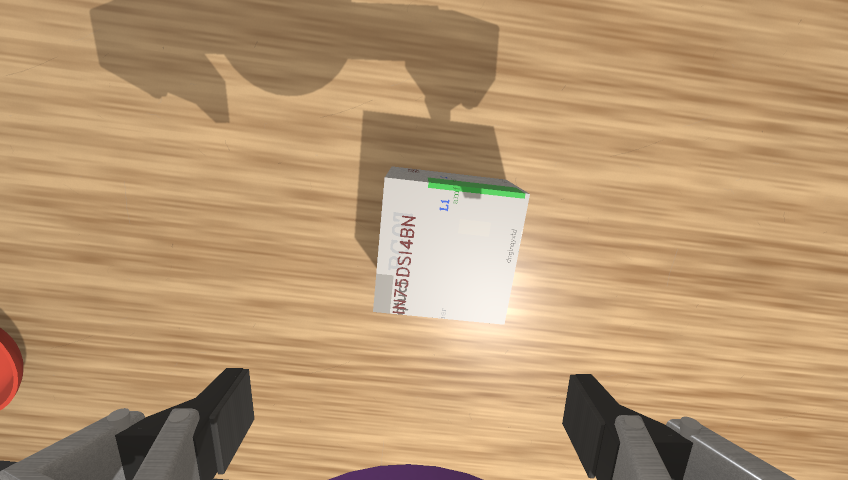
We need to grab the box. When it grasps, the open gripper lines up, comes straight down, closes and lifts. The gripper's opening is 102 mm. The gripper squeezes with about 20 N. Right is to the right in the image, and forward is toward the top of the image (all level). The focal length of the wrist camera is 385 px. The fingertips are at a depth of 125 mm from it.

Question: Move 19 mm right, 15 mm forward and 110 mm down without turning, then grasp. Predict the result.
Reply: It's held firmly, and lifts cleanly.

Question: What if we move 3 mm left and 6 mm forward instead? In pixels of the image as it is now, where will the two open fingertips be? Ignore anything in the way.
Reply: (241, 379) and (558, 384)

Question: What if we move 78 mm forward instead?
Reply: (215, 145) and (595, 157)

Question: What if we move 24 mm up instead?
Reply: (214, 455) and (598, 460)

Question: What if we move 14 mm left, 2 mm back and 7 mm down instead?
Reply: (220, 385) and (518, 390)

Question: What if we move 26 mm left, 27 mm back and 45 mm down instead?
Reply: (242, 378) and (466, 382)
